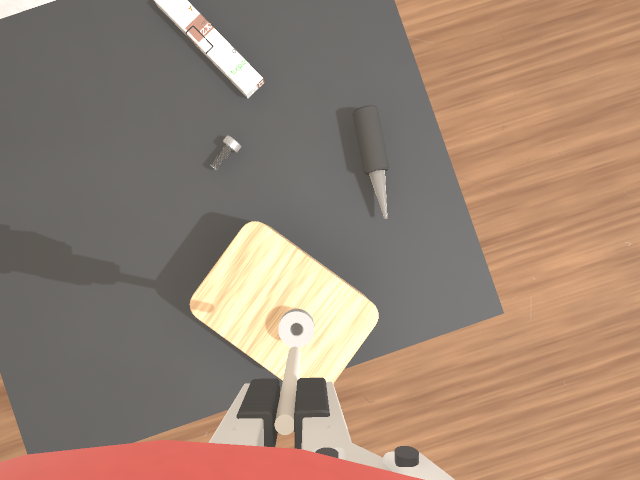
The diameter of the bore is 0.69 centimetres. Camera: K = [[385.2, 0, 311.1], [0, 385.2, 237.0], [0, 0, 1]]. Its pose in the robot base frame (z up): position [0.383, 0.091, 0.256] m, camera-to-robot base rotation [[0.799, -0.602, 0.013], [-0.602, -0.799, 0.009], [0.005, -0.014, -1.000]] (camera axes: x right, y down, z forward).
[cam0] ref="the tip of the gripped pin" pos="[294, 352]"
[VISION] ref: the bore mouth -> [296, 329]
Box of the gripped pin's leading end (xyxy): [288, 346, 300, 359]
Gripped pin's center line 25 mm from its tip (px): [291, 372]
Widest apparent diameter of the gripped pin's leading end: 12 px
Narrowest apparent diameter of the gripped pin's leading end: 12 px
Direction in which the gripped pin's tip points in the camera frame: [-0.01, 0.01, 1.00]

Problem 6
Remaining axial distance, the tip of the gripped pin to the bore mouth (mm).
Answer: Hard to tell when looking along the axis: probably 37 to 59 mm. A look from the side would help.
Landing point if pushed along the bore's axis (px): [297, 329]
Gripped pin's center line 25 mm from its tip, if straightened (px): [291, 372]
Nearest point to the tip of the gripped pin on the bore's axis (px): [292, 352]

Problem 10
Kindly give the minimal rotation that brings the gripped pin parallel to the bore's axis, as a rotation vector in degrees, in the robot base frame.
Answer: [0, 0, 0]

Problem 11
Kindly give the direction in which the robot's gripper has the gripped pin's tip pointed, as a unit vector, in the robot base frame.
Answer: [0.00, 0.00, -1.00]

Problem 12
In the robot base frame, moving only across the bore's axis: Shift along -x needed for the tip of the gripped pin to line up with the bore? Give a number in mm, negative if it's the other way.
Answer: +0.5

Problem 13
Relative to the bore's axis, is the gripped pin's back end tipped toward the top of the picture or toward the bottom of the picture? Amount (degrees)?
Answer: 0 degrees

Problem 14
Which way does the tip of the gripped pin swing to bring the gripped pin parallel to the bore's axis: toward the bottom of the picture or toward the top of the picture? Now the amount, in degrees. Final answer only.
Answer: 0 degrees
